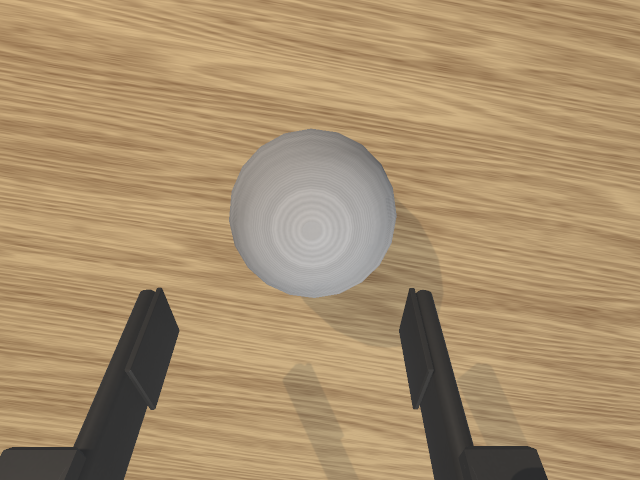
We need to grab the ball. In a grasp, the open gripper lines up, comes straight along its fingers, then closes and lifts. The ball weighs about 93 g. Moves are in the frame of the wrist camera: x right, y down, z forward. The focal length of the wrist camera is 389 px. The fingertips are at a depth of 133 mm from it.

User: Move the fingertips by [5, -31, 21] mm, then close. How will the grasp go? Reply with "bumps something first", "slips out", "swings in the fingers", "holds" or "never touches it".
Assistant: holds

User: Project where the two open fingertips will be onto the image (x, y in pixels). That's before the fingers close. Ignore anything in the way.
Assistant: [205, 220] and [405, 220]

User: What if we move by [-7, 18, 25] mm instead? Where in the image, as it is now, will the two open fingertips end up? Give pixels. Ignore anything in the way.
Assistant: [179, 342] and [373, 342]
